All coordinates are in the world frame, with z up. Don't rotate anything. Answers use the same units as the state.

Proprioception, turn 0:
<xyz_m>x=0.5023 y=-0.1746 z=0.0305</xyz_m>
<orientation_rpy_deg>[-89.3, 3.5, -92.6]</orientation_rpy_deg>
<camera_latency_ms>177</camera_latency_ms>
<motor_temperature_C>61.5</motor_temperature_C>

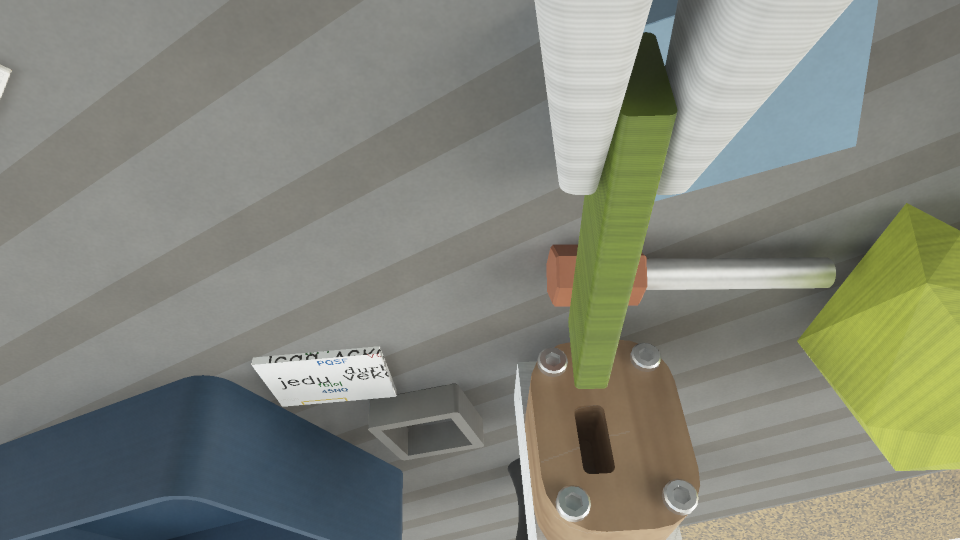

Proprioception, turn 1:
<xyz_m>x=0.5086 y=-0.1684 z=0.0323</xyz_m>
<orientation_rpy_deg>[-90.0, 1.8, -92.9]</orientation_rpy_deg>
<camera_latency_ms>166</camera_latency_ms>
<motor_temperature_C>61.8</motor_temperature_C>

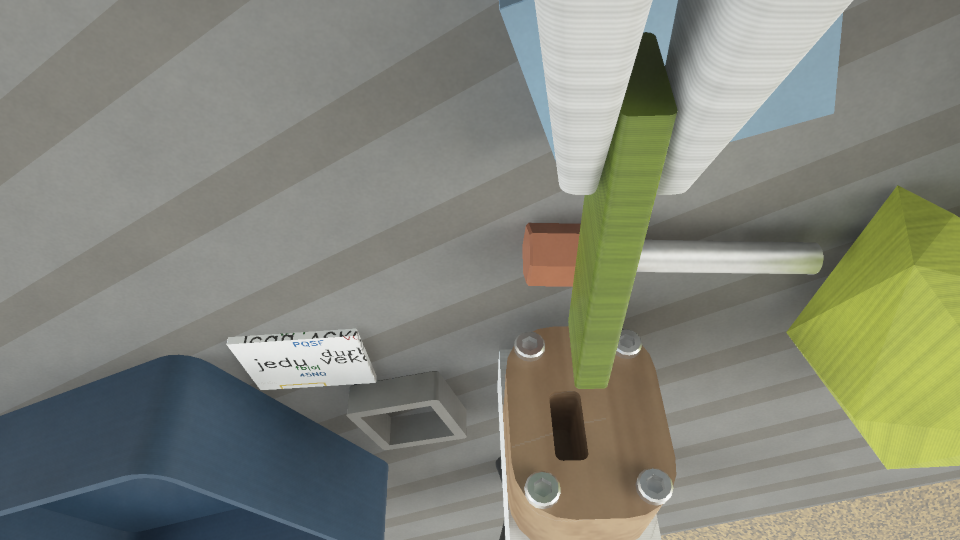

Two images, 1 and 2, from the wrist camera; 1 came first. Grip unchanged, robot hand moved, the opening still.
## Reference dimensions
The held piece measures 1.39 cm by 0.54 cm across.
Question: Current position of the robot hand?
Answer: x=0.5086 y=-0.1684 z=0.0323
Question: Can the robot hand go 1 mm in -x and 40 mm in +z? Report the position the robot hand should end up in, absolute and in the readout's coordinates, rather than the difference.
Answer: x=0.5076 y=-0.1684 z=0.0723
